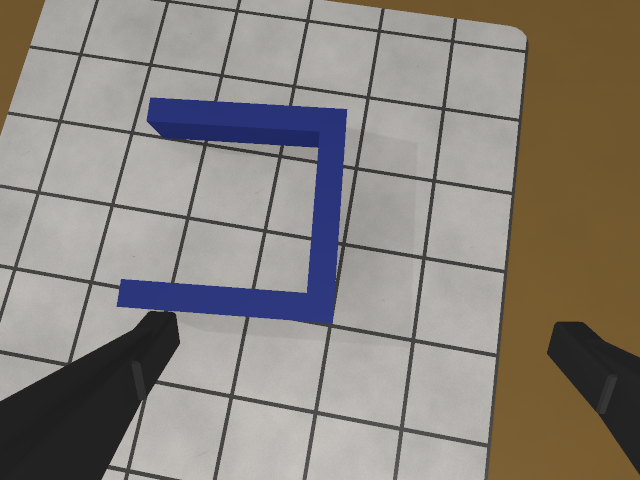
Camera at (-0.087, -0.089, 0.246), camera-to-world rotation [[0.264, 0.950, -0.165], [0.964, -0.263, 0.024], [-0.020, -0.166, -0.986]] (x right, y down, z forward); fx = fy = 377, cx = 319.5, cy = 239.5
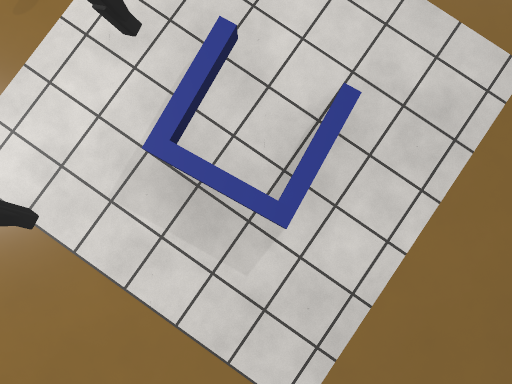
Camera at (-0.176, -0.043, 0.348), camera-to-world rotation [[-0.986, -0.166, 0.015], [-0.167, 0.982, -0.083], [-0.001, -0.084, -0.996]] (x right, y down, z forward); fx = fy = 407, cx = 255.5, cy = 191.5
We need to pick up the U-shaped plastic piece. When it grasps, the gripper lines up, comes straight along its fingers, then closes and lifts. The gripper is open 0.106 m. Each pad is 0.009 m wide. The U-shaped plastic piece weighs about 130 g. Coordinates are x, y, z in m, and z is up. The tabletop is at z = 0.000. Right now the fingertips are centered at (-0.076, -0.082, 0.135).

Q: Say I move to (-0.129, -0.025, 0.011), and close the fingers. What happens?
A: A finger hits the U-shaped plastic piece on the way in.
